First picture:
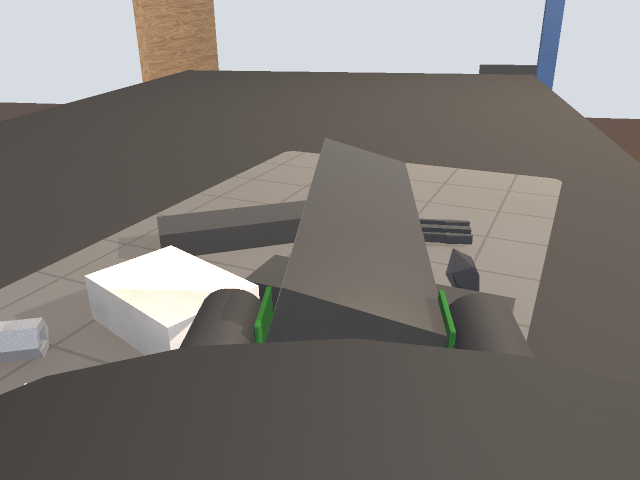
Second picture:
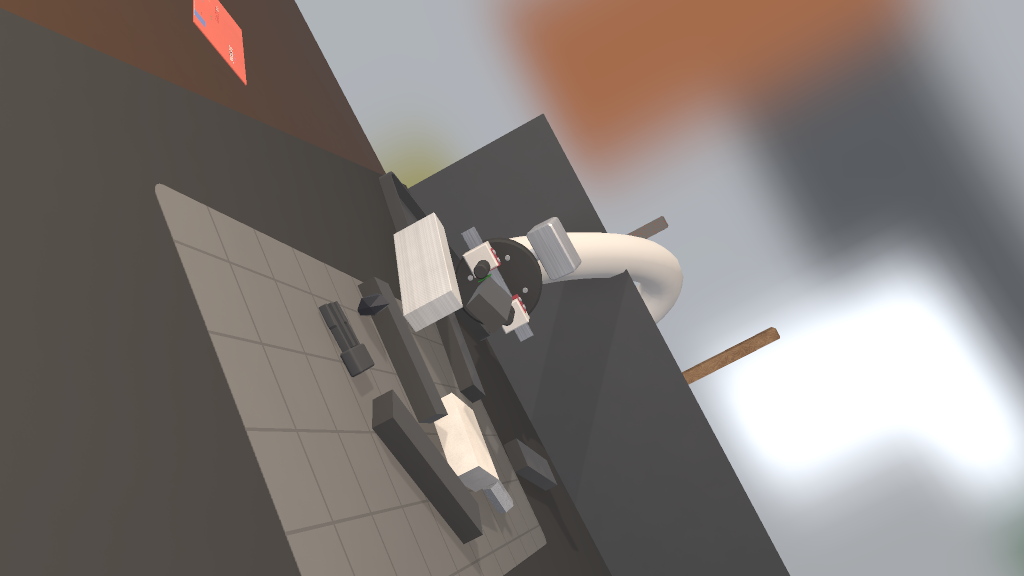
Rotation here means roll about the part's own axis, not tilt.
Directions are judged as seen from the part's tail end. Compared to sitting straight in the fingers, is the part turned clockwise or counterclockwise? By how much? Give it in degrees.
17° clockwise
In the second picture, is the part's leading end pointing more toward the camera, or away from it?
toward
